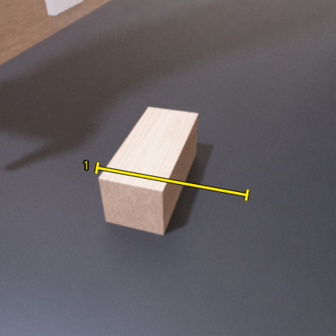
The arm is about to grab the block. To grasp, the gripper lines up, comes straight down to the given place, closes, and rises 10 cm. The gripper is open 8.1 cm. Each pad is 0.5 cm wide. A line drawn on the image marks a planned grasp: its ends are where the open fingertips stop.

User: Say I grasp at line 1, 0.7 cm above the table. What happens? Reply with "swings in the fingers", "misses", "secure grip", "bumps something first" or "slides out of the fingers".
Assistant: secure grip
